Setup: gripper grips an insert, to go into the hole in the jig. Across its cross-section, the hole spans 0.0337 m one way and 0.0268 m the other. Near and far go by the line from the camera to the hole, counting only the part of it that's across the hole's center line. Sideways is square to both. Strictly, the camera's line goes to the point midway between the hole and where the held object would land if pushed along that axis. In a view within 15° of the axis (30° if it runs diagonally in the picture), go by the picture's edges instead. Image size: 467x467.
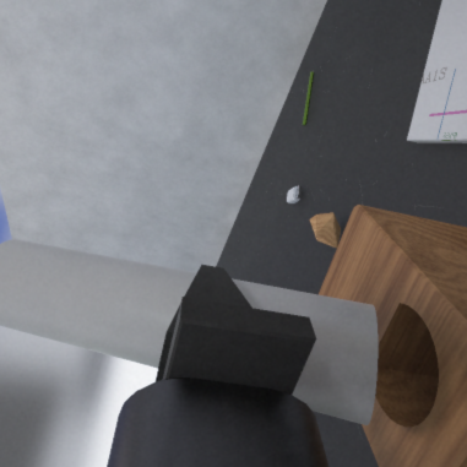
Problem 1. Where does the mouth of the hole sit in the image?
x=397, y=360

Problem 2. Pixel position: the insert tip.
x=368, y=361

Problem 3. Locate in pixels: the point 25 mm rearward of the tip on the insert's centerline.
x=283, y=342

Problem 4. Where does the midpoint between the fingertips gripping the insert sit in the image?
x=199, y=314

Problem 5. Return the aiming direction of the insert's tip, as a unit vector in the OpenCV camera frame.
[0.95, 0.10, -0.28]

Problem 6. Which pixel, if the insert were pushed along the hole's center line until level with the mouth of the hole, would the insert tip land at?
x=401, y=366

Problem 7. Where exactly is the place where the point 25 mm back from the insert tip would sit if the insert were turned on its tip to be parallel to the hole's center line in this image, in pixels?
x=288, y=348

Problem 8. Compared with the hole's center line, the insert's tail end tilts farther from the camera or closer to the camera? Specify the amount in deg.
24° farther

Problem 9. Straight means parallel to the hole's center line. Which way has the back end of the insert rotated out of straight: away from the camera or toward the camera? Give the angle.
Away from the camera, 24°

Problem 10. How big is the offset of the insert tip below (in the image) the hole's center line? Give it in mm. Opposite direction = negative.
2

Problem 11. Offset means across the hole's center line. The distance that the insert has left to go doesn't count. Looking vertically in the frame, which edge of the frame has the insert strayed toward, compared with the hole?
The bottom edge

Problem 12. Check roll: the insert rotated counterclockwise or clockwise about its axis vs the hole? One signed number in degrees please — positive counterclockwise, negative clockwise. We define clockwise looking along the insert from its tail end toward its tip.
-2

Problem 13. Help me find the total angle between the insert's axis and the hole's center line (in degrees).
24
